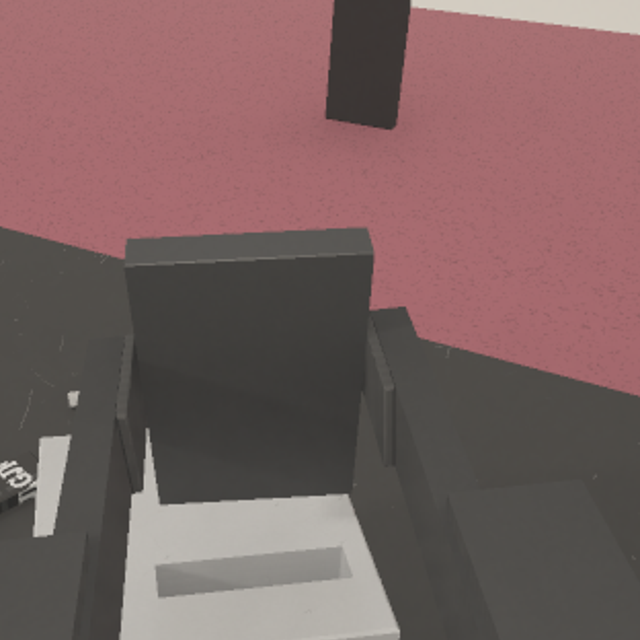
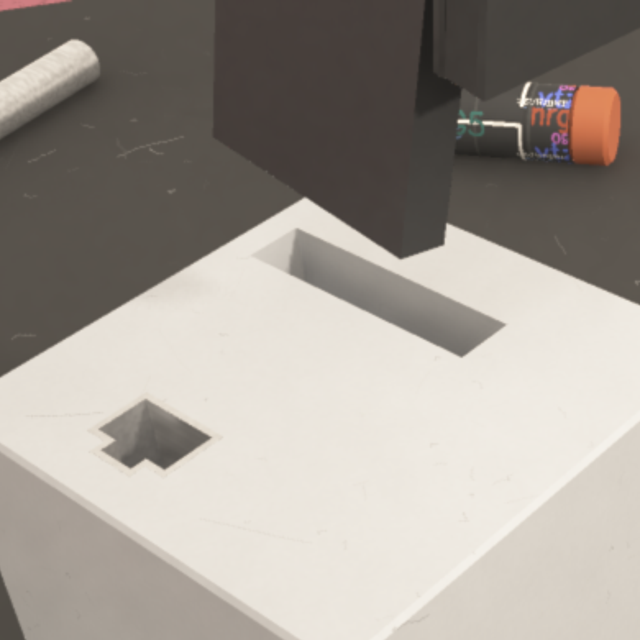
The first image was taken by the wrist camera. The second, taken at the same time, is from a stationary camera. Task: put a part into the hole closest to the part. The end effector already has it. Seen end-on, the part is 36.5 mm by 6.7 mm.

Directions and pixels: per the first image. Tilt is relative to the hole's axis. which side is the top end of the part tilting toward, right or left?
left
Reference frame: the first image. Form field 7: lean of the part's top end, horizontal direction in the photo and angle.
Left, 2°
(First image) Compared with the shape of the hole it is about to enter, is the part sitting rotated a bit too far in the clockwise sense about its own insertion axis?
Yes
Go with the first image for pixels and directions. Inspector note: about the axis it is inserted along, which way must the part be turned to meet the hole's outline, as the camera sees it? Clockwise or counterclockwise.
counterclockwise
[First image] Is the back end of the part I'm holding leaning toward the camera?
Yes.
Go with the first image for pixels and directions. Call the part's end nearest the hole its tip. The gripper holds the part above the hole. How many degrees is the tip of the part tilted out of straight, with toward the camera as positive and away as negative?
-11°
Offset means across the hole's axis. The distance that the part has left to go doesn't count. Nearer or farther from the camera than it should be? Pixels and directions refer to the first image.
farther
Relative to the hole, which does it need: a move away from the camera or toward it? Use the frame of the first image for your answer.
toward
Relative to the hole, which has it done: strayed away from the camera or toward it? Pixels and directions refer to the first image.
away
